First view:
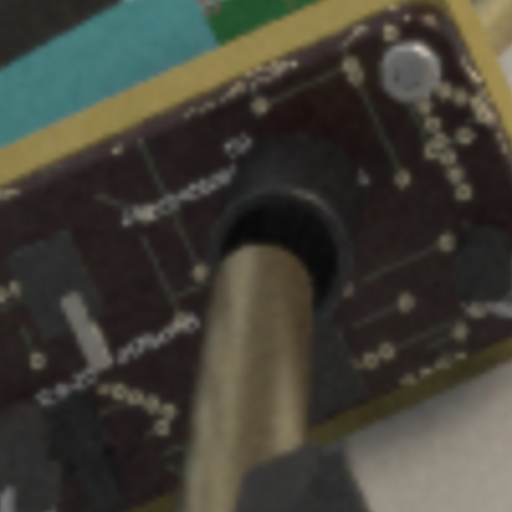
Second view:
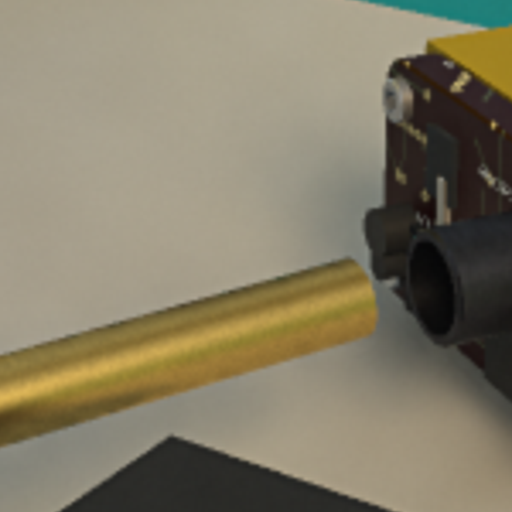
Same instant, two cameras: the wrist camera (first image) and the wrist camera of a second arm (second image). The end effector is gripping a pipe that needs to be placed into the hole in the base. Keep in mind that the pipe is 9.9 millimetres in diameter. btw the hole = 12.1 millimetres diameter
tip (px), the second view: (355, 297)
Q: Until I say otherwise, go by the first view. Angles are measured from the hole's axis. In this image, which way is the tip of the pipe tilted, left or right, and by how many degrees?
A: Left, 4 degrees
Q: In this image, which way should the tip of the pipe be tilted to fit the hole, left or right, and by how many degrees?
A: Right, 4 degrees
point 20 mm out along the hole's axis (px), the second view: (285, 320)
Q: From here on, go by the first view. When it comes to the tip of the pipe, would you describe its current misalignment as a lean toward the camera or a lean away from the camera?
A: Away
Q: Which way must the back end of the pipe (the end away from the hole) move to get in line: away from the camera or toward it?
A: Away from the camera
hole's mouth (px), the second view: (432, 288)
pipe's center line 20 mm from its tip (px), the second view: (209, 340)
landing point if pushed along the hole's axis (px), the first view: (272, 254)
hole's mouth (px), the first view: (278, 261)
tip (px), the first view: (260, 297)
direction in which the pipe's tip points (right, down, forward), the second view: [0.83, -0.16, 0.54]
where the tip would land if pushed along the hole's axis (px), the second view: (431, 281)
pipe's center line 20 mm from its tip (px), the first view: (251, 390)
